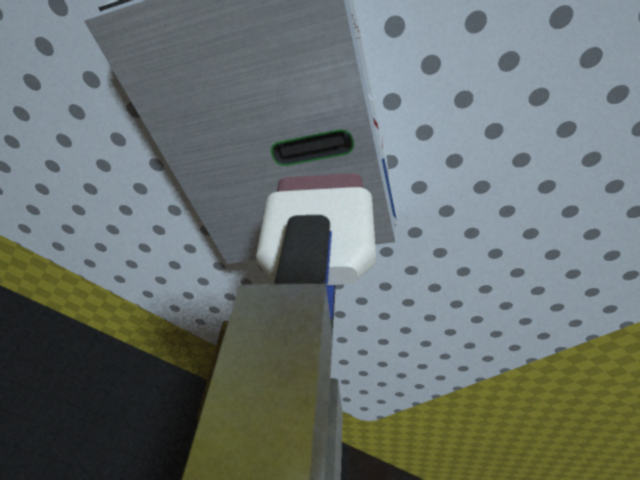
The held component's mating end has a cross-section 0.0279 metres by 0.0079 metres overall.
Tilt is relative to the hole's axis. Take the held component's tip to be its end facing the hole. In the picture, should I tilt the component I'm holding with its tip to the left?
No
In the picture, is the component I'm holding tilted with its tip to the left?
Yes
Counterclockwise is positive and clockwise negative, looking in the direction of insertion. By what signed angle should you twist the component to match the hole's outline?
+10°
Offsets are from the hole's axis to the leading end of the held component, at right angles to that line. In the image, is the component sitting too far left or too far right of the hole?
Right
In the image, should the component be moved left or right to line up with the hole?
Left
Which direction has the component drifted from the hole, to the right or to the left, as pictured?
It has drifted to the right.
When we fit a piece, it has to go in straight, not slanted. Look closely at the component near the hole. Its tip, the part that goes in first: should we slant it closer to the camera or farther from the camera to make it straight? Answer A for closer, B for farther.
B
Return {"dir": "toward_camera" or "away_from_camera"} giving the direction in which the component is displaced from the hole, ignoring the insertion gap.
{"dir": "away_from_camera"}
